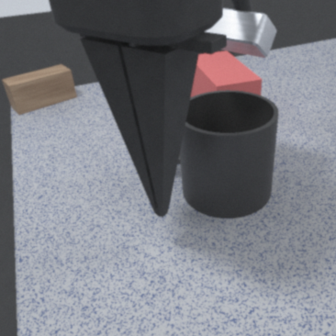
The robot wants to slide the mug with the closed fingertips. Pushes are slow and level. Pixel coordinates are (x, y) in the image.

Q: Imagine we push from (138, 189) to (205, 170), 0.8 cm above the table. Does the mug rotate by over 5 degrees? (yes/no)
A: yes
